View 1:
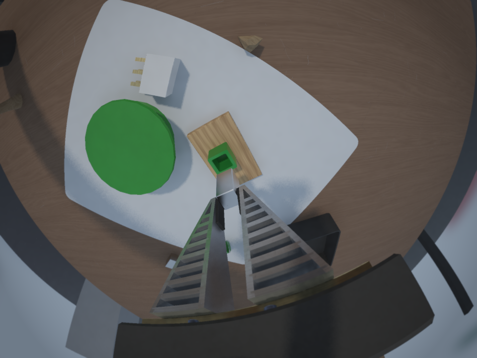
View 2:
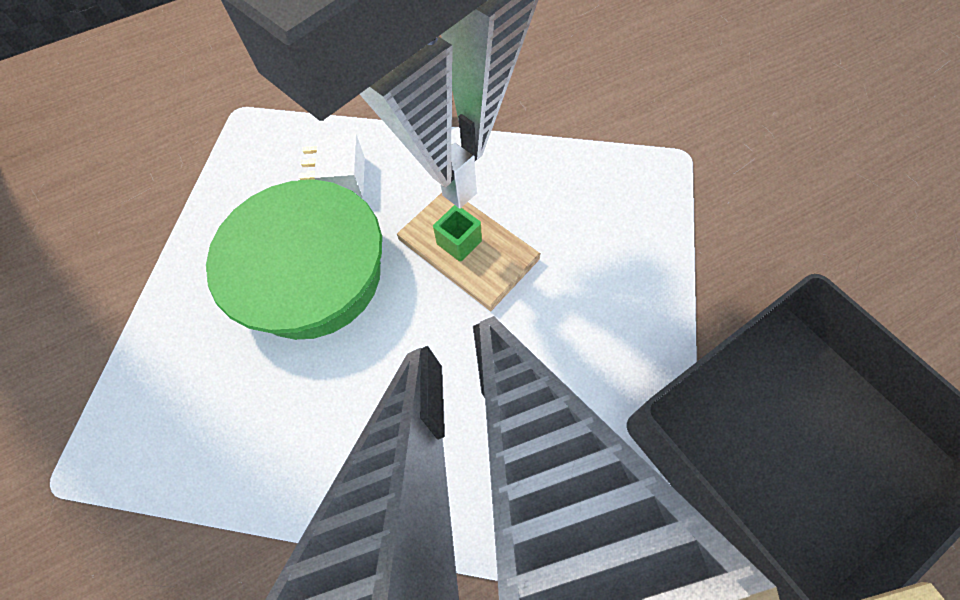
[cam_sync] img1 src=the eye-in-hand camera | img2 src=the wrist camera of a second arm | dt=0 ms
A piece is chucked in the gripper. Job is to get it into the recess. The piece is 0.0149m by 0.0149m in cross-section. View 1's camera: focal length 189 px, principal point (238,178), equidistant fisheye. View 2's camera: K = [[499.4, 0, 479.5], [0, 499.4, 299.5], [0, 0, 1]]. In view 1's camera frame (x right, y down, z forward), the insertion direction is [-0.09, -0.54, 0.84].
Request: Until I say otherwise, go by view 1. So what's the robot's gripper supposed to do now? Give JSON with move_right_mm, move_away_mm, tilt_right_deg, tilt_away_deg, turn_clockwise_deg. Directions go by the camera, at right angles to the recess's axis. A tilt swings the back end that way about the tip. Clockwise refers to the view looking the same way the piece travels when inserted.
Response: {"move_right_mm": -4.2, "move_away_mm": 0.3, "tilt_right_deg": 0, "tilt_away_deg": 1, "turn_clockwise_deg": -2}
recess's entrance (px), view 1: (222,163)
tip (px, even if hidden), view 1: (227,177)
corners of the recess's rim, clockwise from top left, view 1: (211,160), (225,153), (233,165), (219,172)
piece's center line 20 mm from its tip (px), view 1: (228,191)
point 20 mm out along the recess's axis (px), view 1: (222,173)
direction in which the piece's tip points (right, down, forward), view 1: [-0.08, -0.53, 0.84]
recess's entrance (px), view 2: (456,224)
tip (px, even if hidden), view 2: (459,194)
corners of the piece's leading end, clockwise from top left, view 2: (442,195), (459,181), (476,193), (460,208)
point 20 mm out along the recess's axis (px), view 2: (454,205)
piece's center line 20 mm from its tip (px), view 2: (456,171)
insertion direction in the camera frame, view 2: [0.04, 0.42, 0.90]
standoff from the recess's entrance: 27.4 mm
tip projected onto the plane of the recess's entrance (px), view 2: (462,221)
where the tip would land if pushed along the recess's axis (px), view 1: (226,162)
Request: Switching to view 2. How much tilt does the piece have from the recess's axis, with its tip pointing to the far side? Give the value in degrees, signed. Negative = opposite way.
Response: -1
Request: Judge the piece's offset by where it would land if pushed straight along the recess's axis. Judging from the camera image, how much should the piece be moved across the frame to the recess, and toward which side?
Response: 4.0 mm toward the left
